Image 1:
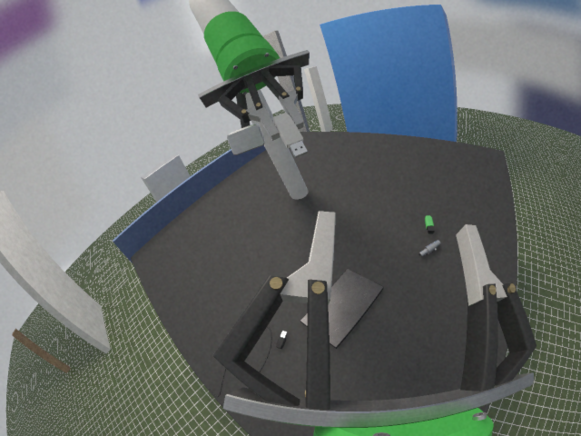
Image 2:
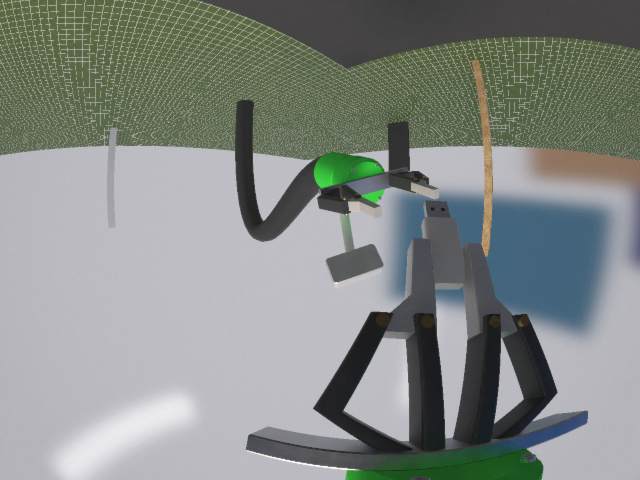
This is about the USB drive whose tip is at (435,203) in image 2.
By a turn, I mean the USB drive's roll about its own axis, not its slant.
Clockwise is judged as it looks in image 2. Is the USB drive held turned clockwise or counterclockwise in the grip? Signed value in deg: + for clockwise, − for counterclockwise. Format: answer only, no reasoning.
-5
